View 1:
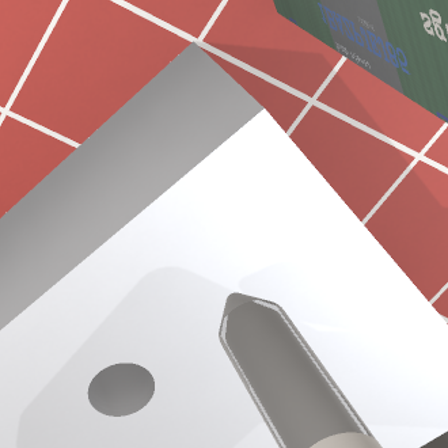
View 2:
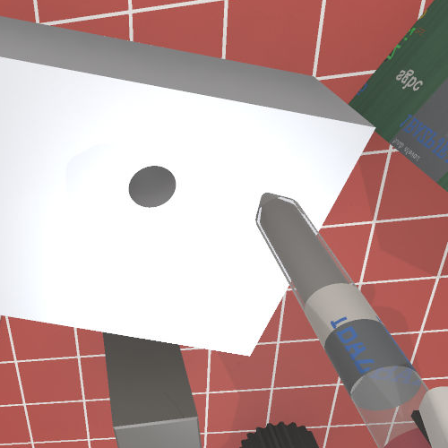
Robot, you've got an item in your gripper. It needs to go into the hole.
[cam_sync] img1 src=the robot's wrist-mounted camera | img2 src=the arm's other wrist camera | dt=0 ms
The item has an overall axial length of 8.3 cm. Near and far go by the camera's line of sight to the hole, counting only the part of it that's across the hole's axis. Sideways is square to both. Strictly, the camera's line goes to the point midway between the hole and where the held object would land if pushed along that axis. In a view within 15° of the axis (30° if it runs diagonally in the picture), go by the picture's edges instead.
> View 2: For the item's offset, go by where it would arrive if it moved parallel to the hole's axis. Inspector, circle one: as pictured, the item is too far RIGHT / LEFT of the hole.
Right

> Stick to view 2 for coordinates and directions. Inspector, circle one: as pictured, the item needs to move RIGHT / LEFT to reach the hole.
Left

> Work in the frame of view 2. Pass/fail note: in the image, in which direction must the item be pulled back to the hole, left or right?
Left
